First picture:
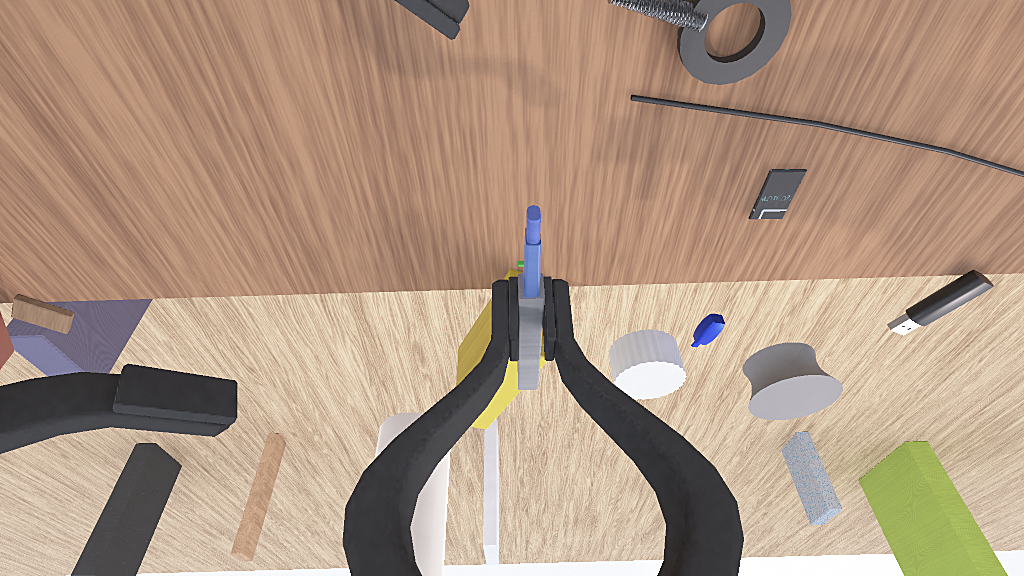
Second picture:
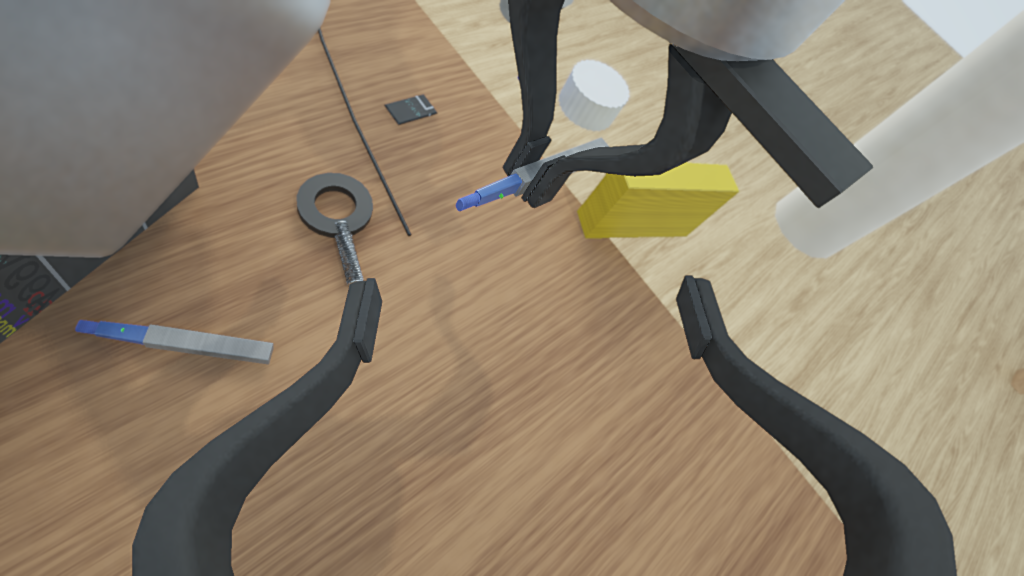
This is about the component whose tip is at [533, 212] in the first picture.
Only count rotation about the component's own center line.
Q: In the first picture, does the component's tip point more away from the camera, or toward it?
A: Toward
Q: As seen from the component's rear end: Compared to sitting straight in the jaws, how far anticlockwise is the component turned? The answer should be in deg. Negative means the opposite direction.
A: -0.5
